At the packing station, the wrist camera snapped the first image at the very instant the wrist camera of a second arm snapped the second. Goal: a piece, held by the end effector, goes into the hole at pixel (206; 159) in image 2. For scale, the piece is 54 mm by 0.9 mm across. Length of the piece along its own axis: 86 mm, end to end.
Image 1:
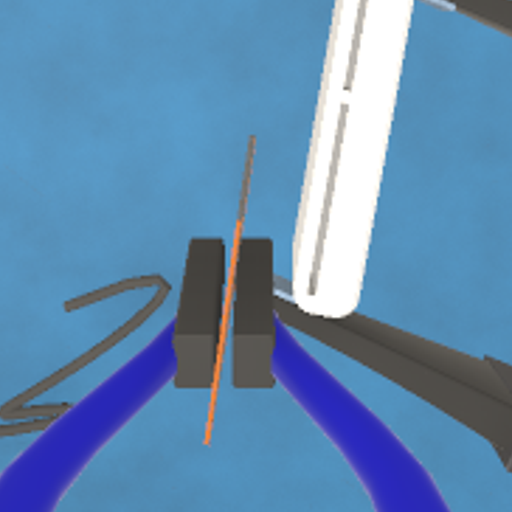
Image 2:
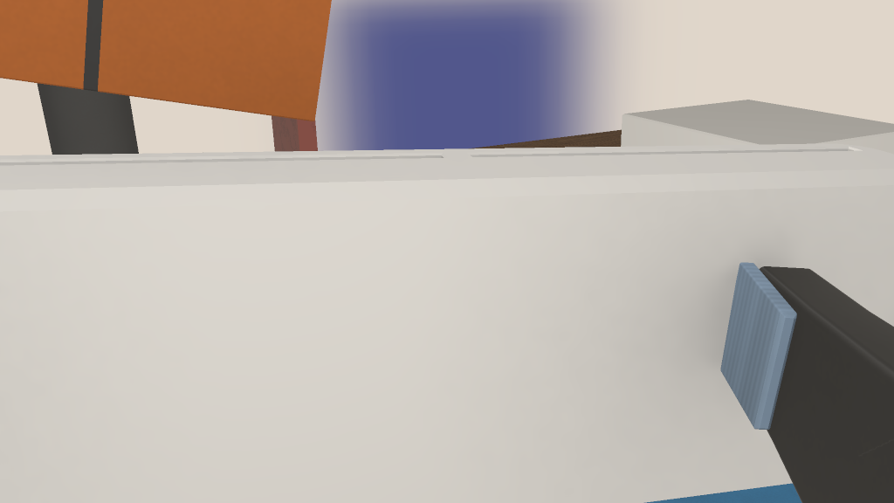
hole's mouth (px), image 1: [328, 200]
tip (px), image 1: [240, 233]
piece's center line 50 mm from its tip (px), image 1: [235, 259]
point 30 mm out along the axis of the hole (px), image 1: [334, 227]
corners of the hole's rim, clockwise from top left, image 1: [341, 102], [349, 104], [315, 296], [307, 294]
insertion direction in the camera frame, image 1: [0.03, -0.09, 1.00]
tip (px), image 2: [112, 93]
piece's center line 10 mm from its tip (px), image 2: [117, 16]
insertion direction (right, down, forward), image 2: [-0.04, 0.95, 0.32]
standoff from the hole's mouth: 4 mm
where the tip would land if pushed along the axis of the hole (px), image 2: [115, 124]
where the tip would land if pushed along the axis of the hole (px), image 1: [241, 229]

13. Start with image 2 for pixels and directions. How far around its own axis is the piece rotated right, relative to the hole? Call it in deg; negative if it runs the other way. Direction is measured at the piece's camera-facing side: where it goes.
+1

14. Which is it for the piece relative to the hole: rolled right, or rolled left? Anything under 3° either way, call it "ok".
ok

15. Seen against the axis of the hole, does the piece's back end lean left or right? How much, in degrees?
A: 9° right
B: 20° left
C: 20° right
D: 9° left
A

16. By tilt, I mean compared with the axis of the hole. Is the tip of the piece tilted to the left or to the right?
The tip is tilted to the left.

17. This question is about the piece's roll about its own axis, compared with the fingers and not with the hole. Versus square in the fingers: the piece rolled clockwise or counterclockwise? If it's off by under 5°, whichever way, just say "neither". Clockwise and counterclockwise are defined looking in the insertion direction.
clockwise

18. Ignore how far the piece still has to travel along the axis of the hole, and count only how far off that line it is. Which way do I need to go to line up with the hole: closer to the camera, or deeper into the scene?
Closer to the camera.
